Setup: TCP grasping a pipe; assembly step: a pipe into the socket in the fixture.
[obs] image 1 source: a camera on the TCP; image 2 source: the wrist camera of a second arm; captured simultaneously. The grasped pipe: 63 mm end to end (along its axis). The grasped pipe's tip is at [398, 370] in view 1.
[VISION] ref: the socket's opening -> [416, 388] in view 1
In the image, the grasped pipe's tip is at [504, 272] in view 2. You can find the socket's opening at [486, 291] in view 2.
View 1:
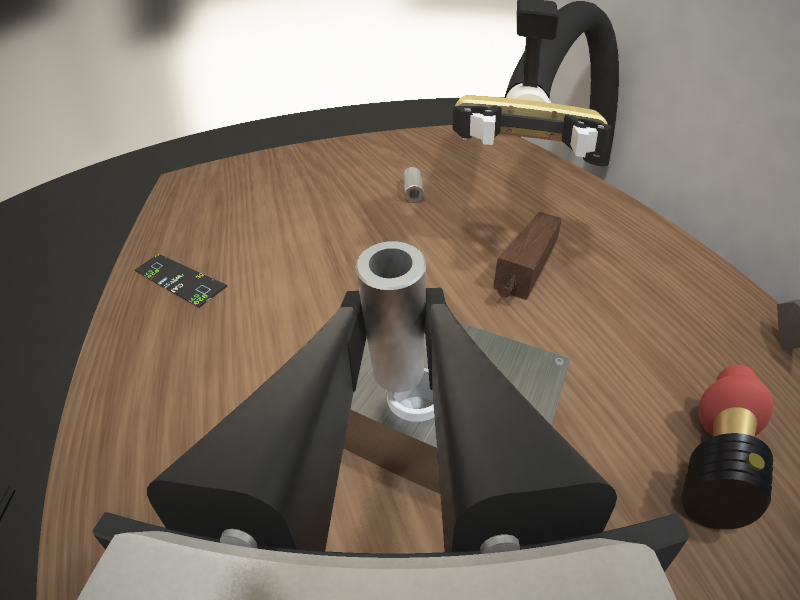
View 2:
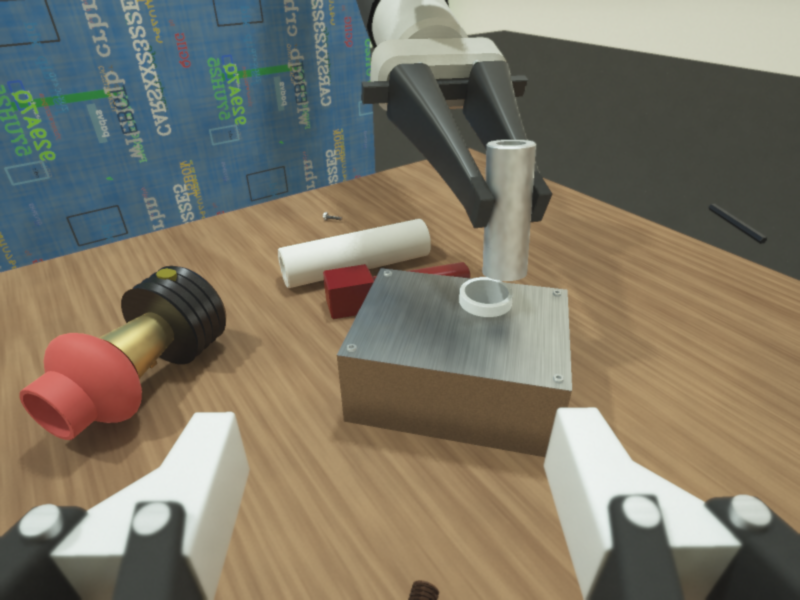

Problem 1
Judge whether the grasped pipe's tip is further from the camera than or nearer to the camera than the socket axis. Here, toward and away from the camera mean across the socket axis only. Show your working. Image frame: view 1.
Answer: View 1: tip at [398, 370], socket at [416, 388]
View 2: tip at [504, 272], socket at [486, 291]
Let g be the gap along the axis, d the offset away from view 1's camera, and s the offset to the right in view 1
s ≈ -8.0 mm
In view 1 it looks 7.9 mm out along the axis: 0.63 g + 0.78 d + 0.03 s = 7.9
In view 2 it looks 10.2 mm out along the axis: 0.83 g - 0.5 d - 0.24 s = 10.2
Solving: g = 10.9 mm, d = 1.6 mm
Final answer: further
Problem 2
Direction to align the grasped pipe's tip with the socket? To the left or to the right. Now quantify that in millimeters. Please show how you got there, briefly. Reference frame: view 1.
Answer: Tip at [398, 370], socket at [416, 388]
Gap along the axis ≈ 11.0 mm
Pushed straight in, it lands at [398, 386]
Its miss has a component of 18.0 px to the left
Scale that way ≈ 2.23 px/mm
Offset = 18.0 / 2.23 = 8.1 mm
Final answer: right, 8.1 mm
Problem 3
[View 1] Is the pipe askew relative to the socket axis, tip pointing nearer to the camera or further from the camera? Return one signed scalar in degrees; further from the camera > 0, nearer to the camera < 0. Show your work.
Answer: Tip at [398, 370]
50 mm back along its center line: [392, 290]
If it were straight, that would be at [395, 274]
The difference has a component of 14.9 px nearer to the camera
At about 1.73 px/mm, that's 14.9 / 1.73 = 8.6 mm
Its rear end leans asin(8.6 / 50) = 10° that way, so its tip points further from the camera
Final answer: +10
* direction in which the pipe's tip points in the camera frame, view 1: [0.04, 0.66, 0.75]
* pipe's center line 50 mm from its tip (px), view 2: [509, 171]
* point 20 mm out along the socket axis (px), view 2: [489, 257]
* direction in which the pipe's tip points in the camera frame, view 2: [0.04, 0.90, 0.42]
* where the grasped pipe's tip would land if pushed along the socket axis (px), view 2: [502, 290]
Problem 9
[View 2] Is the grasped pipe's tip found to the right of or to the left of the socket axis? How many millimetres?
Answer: right, 7.9 mm
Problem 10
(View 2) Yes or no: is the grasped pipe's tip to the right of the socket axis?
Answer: yes
